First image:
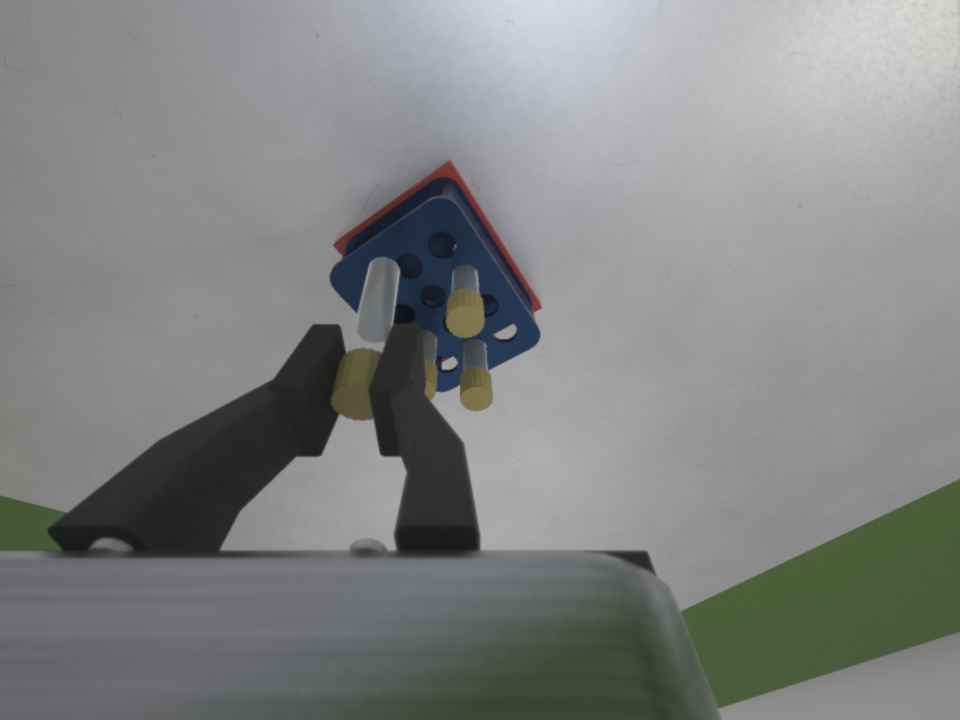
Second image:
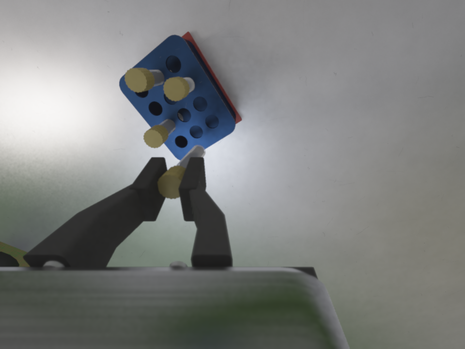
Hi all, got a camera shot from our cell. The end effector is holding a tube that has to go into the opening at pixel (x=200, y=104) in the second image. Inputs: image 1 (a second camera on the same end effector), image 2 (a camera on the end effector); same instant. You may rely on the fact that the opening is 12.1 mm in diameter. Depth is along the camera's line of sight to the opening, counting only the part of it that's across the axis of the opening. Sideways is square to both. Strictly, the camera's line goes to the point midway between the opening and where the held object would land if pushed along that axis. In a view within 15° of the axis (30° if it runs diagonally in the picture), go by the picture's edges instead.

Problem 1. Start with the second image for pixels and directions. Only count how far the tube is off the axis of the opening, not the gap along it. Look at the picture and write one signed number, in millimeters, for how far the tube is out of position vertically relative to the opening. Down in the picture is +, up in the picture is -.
+33.7 mm
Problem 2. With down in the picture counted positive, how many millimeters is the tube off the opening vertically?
33.7 mm
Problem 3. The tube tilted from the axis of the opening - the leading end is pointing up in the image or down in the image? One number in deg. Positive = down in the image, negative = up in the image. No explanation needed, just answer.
+5
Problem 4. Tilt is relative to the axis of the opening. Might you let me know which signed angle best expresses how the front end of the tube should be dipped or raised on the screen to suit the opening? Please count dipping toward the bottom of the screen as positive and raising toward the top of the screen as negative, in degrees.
-5°
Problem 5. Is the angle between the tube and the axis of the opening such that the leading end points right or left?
Right
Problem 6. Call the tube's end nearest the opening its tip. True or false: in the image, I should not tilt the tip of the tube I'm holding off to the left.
False
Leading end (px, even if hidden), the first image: [384, 269]
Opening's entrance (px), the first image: [402, 314]
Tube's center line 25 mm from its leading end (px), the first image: [377, 307]
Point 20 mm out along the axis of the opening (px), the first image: [397, 338]
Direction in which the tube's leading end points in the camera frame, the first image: [-0.07, -0.67, 0.73]
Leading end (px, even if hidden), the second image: [199, 151]
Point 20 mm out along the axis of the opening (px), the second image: [195, 108]
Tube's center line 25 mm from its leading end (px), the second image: [191, 161]
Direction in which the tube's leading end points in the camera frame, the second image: [0.07, -0.38, 0.92]
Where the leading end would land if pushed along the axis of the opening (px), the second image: [203, 142]
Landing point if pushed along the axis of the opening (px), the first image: [392, 245]
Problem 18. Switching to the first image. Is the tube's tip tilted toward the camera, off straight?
Yes.
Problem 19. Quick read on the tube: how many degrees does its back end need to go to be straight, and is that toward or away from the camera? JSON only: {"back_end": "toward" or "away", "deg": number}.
{"back_end": "toward", "deg": 4}
